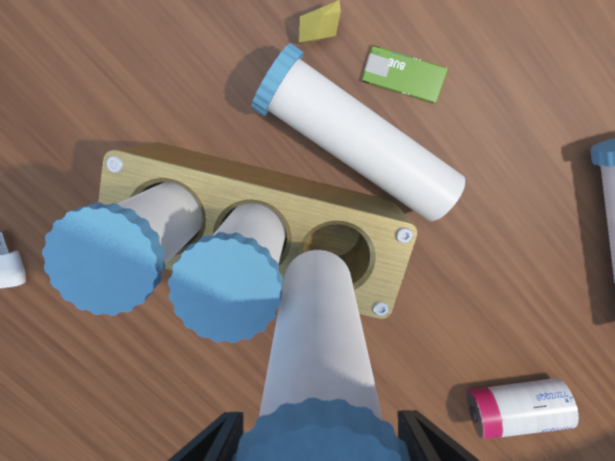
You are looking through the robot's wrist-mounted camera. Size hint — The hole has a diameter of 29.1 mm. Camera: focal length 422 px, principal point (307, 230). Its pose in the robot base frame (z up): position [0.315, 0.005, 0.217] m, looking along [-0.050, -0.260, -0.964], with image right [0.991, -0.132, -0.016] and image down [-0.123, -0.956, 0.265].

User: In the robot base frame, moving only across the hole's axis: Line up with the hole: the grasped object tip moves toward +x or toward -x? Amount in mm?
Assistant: +x, 8.6 mm

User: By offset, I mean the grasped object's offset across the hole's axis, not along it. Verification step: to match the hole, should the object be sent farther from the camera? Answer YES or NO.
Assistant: NO

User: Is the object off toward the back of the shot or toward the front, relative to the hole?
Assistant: Toward the back

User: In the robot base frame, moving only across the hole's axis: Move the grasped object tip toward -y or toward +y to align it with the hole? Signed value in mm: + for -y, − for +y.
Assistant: -4.2

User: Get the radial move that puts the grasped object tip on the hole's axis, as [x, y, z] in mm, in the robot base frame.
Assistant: [8.6, 4.2, 0.0]

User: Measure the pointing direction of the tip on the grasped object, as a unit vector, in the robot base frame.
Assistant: [0.00, 0.00, -1.00]

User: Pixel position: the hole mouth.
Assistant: (336, 258)

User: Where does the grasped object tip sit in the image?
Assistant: (317, 280)

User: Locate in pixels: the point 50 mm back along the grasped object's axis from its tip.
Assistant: (318, 347)

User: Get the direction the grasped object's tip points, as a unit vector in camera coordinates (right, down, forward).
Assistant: [0.02, -0.26, 0.96]

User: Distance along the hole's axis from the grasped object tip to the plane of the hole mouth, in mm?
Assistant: 12.0 mm

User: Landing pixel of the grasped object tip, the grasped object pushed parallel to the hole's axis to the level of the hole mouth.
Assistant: (317, 270)
